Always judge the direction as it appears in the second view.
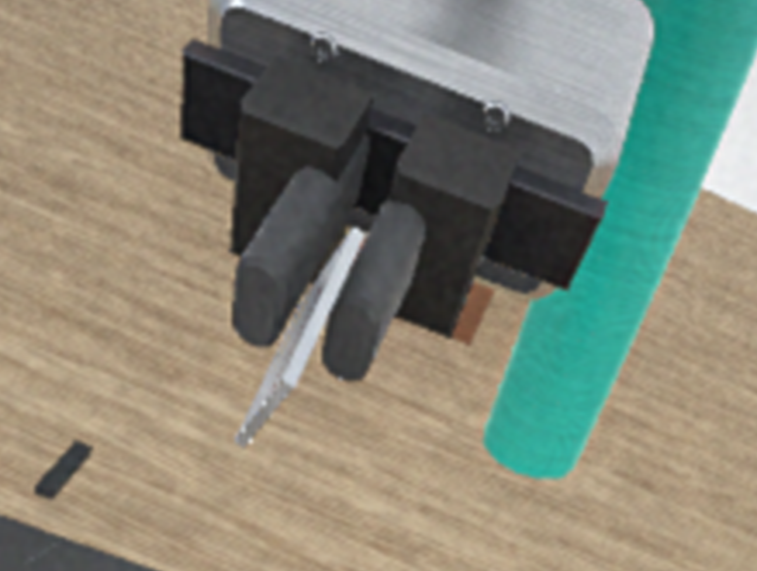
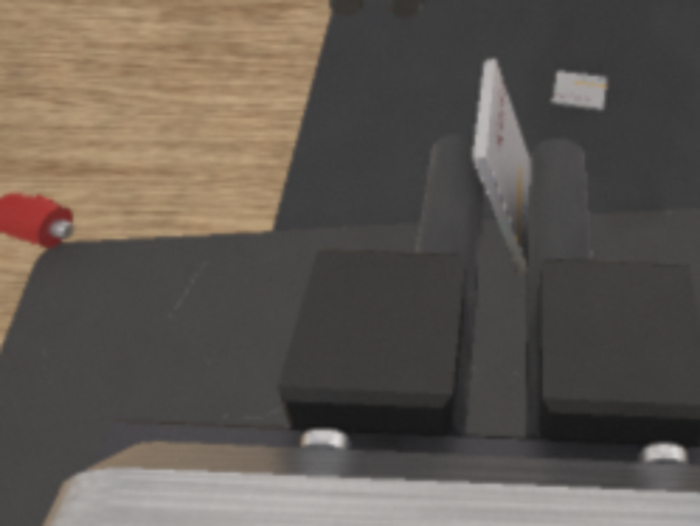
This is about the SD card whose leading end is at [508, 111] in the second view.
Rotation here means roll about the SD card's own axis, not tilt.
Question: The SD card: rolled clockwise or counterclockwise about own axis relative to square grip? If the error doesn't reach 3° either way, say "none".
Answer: counterclockwise
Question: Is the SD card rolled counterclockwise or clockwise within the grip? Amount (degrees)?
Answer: counterclockwise, 19°
